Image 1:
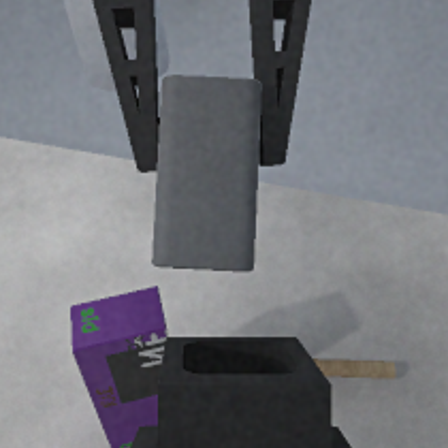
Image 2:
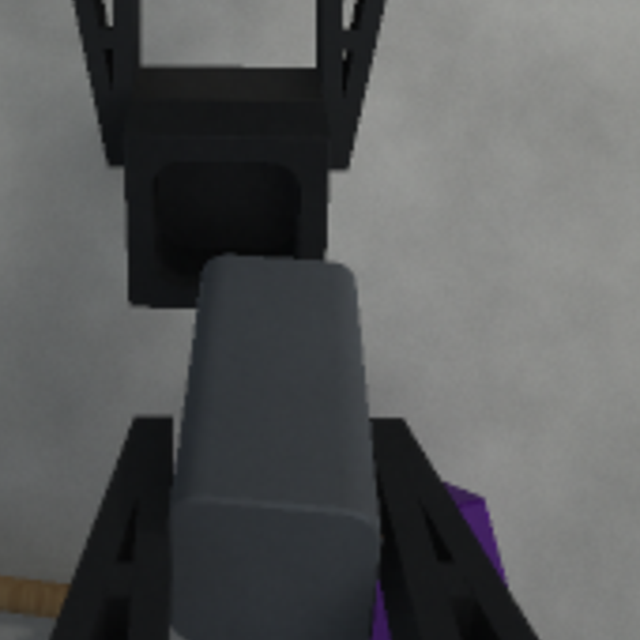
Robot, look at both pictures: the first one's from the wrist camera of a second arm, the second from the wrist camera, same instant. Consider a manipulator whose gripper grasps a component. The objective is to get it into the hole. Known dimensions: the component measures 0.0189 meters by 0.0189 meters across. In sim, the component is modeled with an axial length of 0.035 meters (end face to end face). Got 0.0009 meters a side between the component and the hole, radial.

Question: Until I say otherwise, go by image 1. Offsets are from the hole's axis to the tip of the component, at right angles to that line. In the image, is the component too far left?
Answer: Yes
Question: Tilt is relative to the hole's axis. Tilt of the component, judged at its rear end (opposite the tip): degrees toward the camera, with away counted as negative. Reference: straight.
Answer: -2°
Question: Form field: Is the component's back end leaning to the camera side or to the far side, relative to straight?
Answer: The back end leans 2° to the far side.
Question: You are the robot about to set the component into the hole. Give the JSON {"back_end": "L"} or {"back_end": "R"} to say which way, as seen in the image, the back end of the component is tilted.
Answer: {"back_end": "R"}
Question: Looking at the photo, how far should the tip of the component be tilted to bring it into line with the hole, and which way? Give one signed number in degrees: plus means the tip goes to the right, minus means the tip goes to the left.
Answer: 3°
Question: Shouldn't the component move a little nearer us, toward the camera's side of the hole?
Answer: Yes
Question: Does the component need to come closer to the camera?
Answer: Yes.
